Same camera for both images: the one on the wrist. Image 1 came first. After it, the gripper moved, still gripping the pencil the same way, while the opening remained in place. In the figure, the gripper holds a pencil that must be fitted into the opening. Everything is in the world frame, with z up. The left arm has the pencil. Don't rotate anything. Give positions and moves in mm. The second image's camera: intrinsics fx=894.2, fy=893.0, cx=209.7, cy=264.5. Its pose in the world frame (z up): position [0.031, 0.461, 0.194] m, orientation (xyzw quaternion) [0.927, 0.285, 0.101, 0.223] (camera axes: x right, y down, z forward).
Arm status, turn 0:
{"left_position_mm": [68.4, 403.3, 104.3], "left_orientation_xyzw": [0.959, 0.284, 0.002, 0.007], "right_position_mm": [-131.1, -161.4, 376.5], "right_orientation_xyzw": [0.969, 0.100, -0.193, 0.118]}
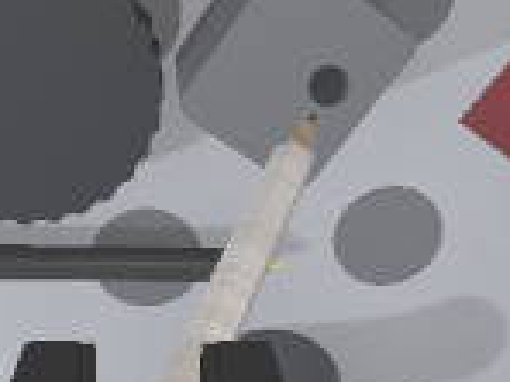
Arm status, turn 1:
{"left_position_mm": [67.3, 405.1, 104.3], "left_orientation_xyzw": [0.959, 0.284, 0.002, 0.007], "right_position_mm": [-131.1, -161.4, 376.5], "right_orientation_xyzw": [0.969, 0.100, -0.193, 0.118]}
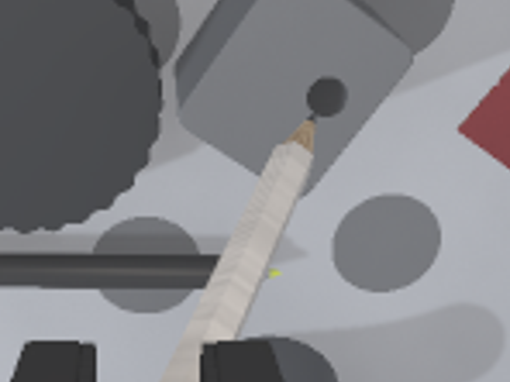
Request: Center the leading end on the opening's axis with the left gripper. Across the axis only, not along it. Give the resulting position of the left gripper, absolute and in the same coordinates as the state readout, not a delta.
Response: [71.4, 407.1, 104.3]
